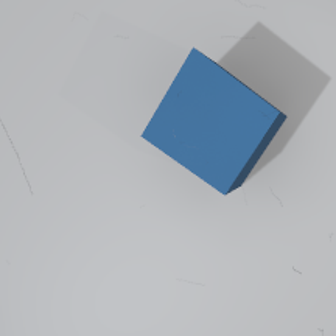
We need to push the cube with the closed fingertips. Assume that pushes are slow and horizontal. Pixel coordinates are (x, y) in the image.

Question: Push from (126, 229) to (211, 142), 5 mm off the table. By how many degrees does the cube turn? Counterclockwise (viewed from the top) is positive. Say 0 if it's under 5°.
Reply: 0
